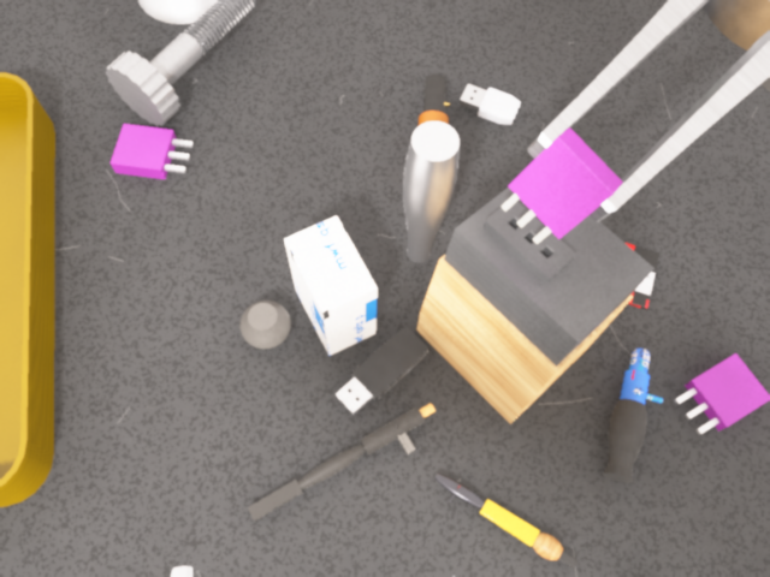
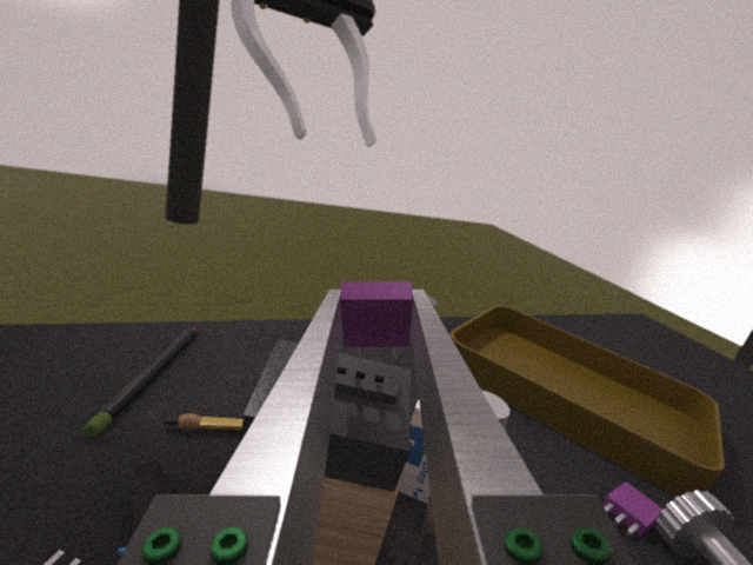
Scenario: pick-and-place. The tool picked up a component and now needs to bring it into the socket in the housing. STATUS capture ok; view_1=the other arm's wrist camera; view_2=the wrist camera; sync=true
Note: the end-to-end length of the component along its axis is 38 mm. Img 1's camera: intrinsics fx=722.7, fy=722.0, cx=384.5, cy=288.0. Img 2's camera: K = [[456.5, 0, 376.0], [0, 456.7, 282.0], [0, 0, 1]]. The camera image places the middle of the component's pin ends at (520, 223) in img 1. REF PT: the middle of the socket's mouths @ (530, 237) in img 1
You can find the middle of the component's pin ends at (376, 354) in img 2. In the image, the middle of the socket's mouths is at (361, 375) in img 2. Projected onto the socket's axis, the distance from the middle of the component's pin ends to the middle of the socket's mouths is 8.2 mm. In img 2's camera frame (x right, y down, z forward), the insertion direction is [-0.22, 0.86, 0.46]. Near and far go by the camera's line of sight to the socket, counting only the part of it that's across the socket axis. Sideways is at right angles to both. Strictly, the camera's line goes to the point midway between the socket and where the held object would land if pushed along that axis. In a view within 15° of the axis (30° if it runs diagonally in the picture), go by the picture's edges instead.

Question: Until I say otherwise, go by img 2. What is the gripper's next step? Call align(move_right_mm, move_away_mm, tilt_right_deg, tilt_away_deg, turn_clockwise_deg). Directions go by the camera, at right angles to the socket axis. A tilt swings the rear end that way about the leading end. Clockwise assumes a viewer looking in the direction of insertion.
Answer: align(-3.9, -4.9, 10, 18, 6)
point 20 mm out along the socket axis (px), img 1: (548, 206)
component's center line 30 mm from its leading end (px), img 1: (575, 173)
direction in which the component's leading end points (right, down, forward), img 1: [-0.45, 0.47, 0.76]
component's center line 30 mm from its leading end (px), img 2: (376, 304)
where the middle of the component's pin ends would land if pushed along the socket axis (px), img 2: (372, 370)
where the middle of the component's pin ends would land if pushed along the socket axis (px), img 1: (514, 236)
